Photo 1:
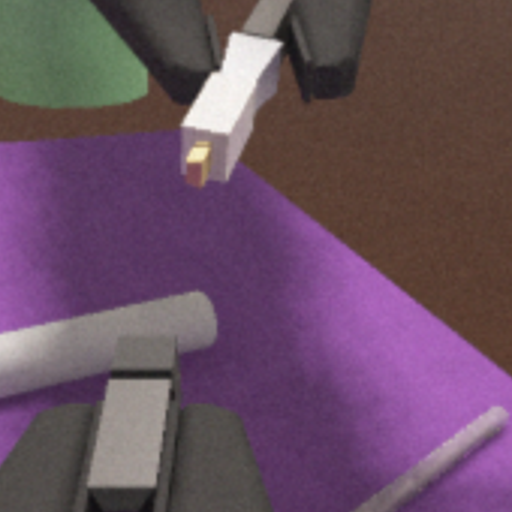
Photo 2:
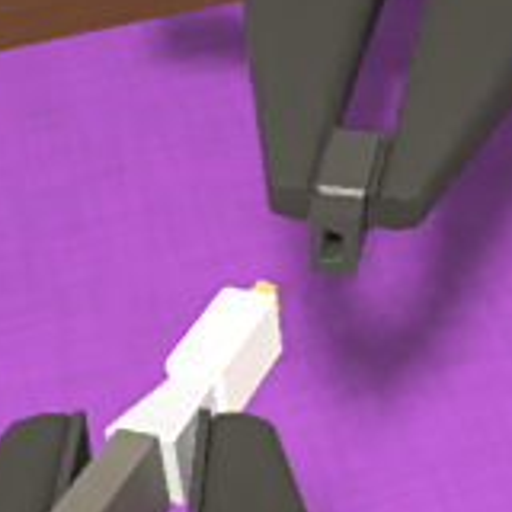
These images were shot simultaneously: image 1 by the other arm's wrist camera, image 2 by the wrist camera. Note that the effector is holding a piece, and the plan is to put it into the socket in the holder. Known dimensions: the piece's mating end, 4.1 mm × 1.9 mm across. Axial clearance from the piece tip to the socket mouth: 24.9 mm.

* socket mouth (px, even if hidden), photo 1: (150, 367)
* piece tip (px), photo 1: (193, 173)
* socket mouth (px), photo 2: (332, 246)
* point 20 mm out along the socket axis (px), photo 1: (168, 261)
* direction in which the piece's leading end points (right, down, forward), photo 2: [0.33, -0.54, 0.77]
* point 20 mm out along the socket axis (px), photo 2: (306, 340)
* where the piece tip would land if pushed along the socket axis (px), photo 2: (308, 180)
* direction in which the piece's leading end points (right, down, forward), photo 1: [-0.20, 0.59, -0.78]
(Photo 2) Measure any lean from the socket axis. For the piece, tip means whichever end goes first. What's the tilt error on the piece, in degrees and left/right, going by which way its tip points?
12° right
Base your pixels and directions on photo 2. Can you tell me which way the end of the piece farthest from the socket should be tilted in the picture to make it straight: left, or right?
Right
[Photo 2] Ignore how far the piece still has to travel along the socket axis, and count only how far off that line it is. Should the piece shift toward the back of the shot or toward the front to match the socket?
Toward the back
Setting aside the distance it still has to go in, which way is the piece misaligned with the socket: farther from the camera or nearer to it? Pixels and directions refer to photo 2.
Nearer
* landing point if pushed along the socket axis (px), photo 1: (174, 297)
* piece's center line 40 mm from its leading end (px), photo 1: (272, 29)
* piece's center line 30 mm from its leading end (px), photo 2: (143, 470)
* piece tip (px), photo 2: (270, 296)
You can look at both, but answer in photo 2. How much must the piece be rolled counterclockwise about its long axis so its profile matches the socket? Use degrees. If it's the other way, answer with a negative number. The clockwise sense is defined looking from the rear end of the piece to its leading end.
-6
